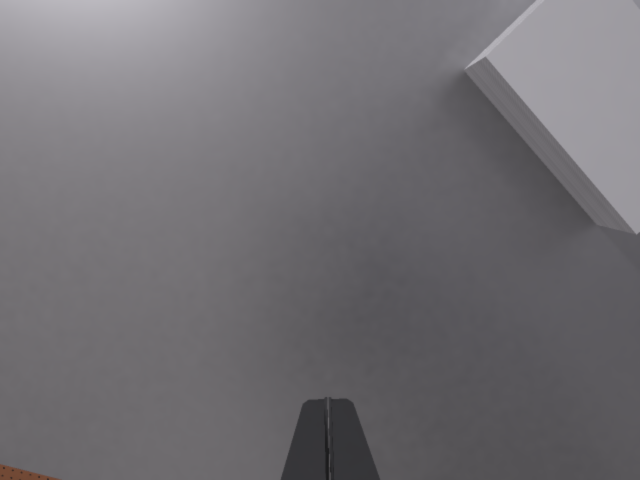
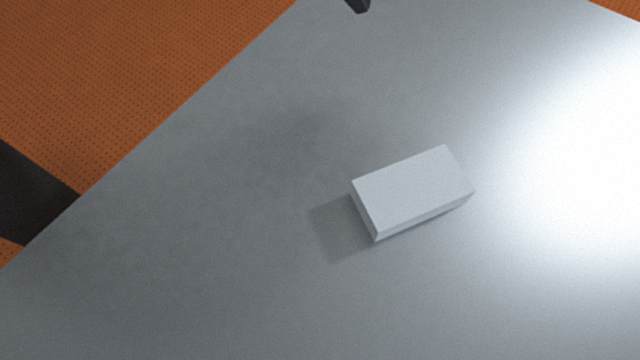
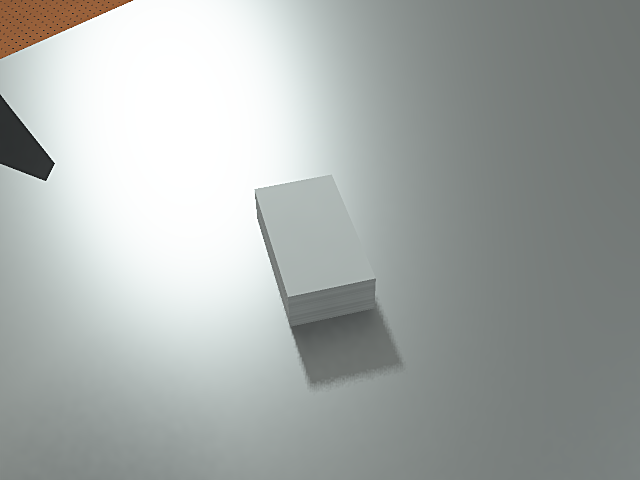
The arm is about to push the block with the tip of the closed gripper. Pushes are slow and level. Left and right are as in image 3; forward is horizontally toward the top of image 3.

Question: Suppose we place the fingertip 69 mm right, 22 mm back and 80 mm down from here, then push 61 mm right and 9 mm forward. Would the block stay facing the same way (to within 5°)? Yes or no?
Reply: No
